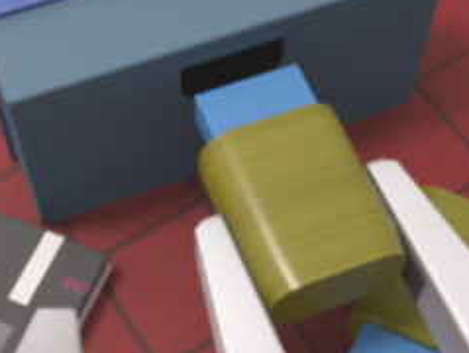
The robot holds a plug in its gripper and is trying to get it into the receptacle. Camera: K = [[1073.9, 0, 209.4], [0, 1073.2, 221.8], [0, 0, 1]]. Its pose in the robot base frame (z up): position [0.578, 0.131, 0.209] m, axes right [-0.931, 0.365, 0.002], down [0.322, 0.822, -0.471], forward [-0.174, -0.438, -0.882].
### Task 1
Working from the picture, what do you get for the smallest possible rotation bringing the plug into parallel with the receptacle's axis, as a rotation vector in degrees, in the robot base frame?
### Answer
[0, 0, 0]
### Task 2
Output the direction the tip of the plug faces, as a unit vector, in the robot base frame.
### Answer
[0.00, -1.00, 0.00]
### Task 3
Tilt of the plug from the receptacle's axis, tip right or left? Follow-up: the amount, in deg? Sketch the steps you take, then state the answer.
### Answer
Tip at (244, 97)
30 mm back along its center line: (306, 224)
If it were straight, that would be at (307, 224)
The difference has a component of 0.6 px left
At about 5.51 px/mm, that's 0.6 / 5.51 = 0.1 mm
Its tail end leans asin(0.1 / 30) = 0° that way
Final answer: 0°
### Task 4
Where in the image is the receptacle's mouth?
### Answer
(232, 72)
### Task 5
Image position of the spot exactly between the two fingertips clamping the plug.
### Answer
(292, 199)
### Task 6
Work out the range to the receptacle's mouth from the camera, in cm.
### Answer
21.4 cm
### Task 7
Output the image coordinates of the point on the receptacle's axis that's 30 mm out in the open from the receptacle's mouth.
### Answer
(293, 196)
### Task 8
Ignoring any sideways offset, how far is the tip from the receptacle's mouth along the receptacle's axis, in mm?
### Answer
6.3 mm
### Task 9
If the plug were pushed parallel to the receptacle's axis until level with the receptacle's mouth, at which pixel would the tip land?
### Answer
(232, 72)
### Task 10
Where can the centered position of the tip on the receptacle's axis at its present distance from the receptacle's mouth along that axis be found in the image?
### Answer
(244, 97)
